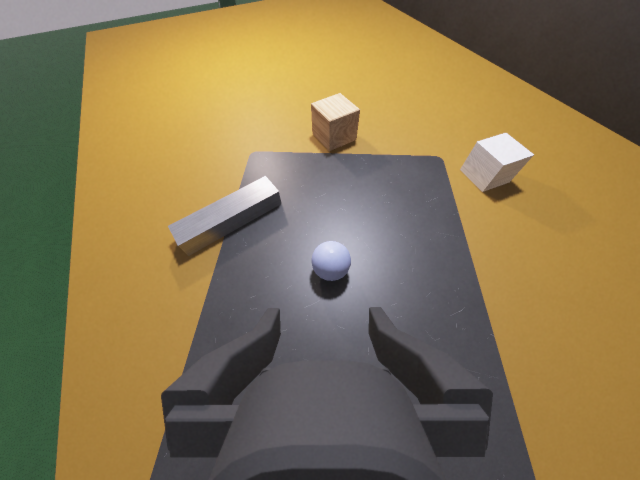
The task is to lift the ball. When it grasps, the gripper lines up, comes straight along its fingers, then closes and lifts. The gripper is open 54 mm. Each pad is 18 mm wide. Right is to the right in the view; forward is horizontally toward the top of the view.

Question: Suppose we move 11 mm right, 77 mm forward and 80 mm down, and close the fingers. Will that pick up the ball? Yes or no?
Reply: No

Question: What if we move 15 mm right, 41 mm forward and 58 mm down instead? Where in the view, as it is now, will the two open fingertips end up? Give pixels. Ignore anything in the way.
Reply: (311, 289) and (371, 289)

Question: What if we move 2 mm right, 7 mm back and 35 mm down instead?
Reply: (289, 343) and (364, 342)

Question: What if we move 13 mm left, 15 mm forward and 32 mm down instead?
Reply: (271, 312) and (343, 311)
